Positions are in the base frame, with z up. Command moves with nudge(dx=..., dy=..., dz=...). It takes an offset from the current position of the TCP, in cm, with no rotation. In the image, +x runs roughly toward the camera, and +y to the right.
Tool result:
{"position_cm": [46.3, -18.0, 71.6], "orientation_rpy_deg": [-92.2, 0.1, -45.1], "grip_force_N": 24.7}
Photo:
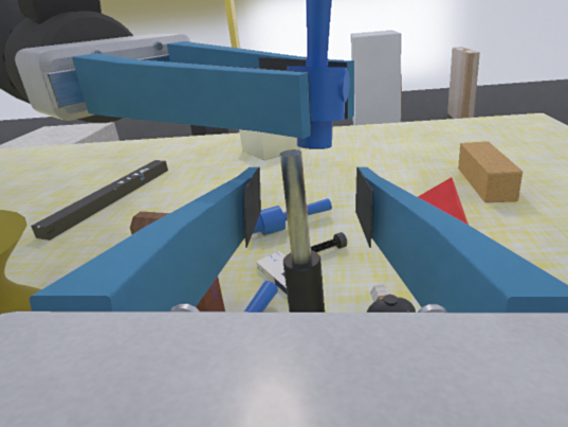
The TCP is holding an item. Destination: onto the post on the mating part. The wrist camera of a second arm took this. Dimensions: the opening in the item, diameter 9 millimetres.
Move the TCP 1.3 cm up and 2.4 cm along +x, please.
nudge(dx=2.4, dy=0.0, dz=1.3)

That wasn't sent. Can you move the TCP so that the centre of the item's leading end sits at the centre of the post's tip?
nudge(dx=0.0, dy=-0.9, dz=-0.2)
